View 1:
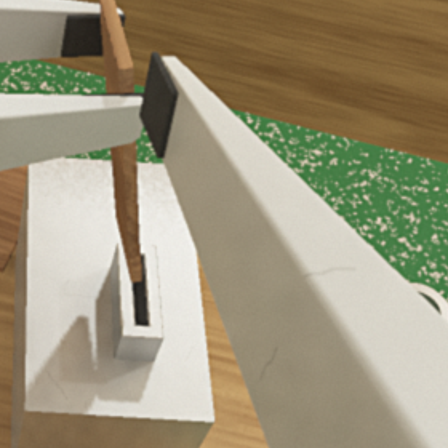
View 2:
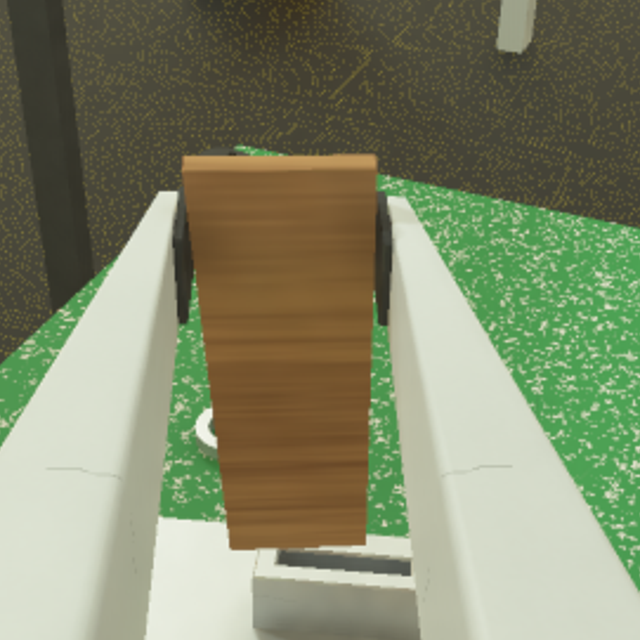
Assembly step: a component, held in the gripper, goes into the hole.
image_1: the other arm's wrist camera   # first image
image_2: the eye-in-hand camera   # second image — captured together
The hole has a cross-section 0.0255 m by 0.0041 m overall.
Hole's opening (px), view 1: (139, 288)
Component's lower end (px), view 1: (128, 248)
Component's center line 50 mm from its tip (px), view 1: (121, 136)
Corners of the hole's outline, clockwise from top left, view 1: (131, 253), (144, 254), (149, 325), (135, 324)
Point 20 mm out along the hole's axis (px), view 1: (152, 250)
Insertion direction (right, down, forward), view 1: [-0.05, 0.58, 0.81]
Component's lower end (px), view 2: (298, 541)
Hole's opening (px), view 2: (344, 561)
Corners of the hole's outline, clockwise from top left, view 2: (280, 548), (411, 559), (410, 574), (276, 563)
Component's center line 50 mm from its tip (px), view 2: (289, 353)
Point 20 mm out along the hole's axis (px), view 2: (348, 482)
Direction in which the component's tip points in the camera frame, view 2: [-0.06, 0.64, 0.76]
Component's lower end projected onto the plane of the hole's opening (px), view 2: (298, 575)
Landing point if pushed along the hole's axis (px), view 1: (123, 264)
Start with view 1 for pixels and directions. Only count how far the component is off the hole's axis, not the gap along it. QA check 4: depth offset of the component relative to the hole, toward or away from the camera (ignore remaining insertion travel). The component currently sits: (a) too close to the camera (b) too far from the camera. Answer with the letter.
b
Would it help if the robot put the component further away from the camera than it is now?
No
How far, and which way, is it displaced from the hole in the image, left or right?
7.0 mm left
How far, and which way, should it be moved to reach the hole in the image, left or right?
7.0 mm right
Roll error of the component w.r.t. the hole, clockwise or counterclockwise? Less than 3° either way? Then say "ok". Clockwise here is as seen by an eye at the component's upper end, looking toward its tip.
Counterclockwise
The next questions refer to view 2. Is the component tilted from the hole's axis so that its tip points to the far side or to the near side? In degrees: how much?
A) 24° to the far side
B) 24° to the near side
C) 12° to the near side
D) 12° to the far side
D
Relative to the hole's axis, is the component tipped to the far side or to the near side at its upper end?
Near side
